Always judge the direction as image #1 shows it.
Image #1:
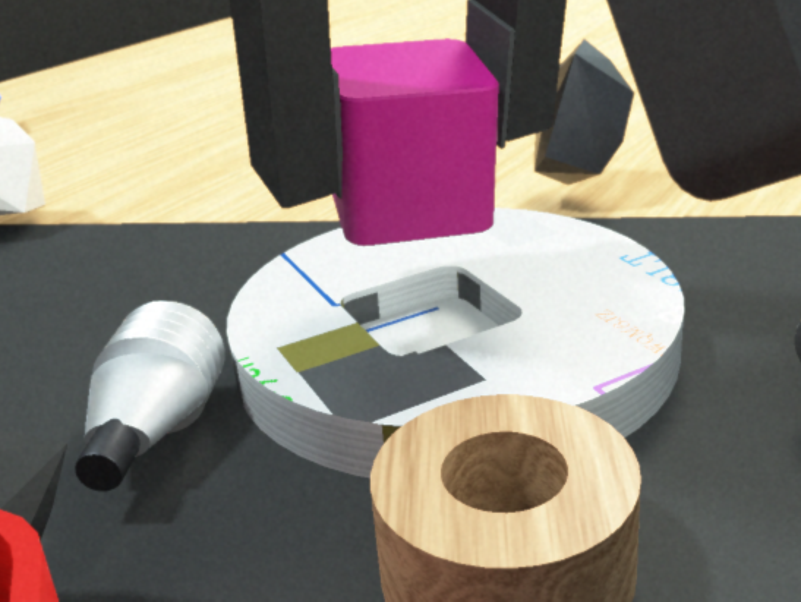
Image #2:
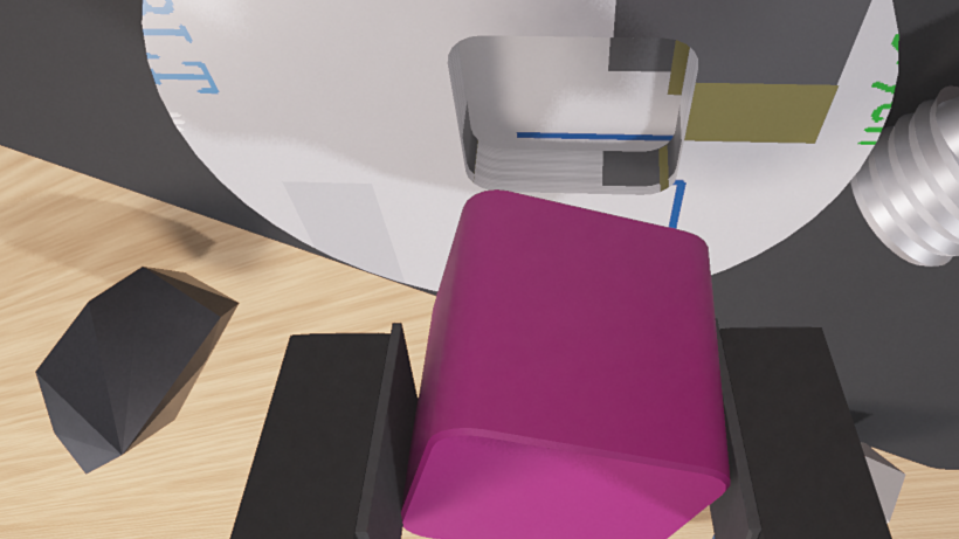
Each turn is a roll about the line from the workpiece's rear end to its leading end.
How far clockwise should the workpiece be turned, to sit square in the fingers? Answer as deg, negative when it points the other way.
-16.7
